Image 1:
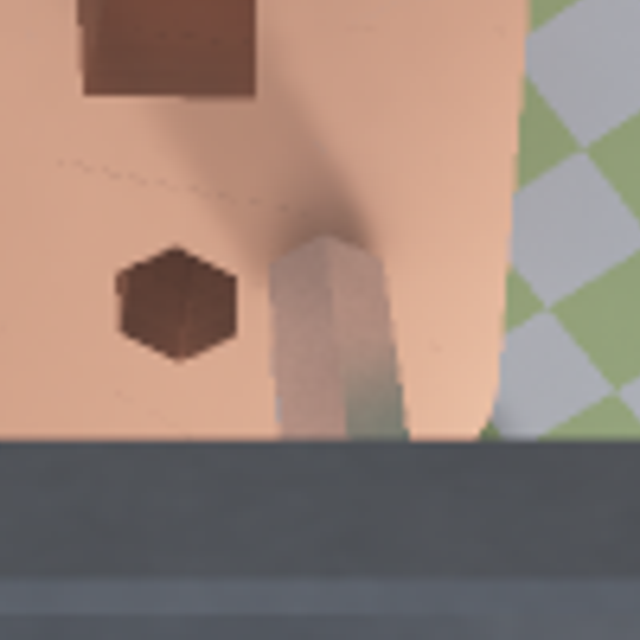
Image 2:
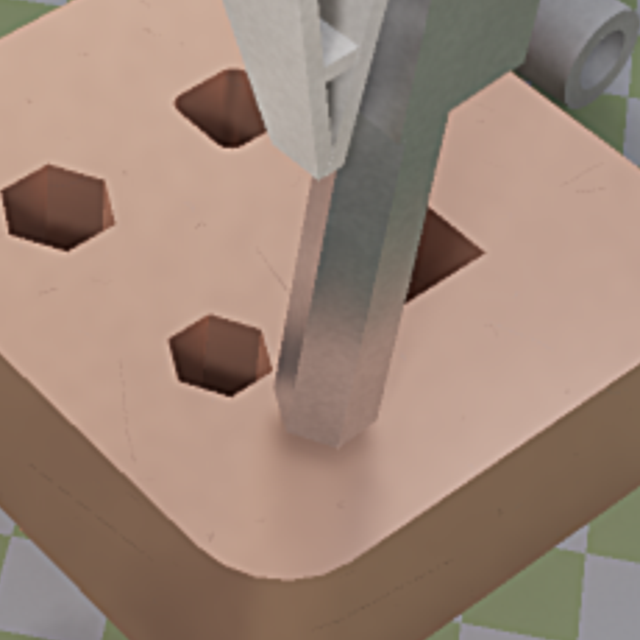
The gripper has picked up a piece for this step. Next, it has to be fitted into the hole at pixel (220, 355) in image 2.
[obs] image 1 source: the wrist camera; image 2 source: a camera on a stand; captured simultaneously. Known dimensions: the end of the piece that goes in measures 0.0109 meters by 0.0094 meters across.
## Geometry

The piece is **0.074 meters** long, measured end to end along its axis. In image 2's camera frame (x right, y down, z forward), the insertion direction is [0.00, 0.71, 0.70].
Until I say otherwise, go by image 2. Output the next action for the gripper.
Swing the piece's back end 4° away from the camera, pivoting on its tip. Move the piece 11.2 mm left and 6.2 mm away from the camera. Then slide it straight in.
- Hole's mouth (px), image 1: (177, 305)
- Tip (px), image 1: (326, 290)
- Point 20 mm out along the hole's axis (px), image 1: (158, 444)
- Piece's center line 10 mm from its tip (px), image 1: (333, 361)
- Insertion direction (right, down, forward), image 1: [0.00, -0.65, 0.76]
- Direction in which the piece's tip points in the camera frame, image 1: [-0.07, -0.67, 0.74]
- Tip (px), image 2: (324, 403)
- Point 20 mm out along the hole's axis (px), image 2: (233, 221)
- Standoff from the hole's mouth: 1.9 mm
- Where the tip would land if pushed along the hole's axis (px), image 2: (323, 415)
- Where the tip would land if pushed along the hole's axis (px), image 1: (326, 278)
